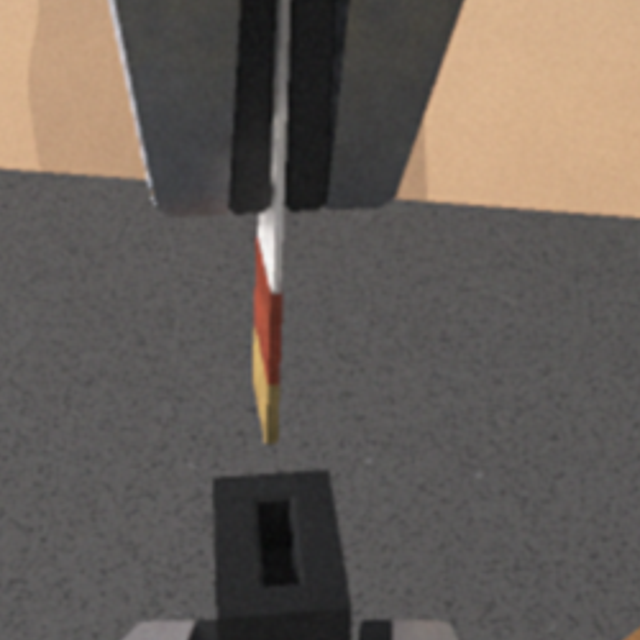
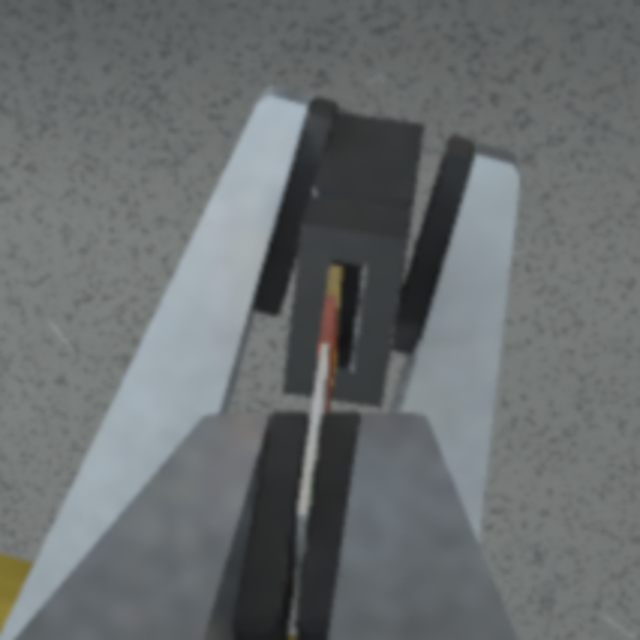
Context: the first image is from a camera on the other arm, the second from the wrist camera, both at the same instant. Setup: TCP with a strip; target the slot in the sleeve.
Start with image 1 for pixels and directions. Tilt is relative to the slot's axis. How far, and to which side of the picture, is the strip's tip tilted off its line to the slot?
3° to the left

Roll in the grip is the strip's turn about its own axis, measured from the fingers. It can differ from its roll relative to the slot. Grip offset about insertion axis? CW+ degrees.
+4°

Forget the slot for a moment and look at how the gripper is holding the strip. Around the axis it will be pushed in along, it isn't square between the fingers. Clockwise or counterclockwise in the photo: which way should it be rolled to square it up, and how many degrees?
counterclockwise, 4 degrees

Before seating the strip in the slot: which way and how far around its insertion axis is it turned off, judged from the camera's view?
counterclockwise 3°

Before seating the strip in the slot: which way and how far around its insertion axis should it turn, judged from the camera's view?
clockwise 3°

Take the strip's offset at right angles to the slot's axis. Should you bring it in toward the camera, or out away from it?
In toward the camera
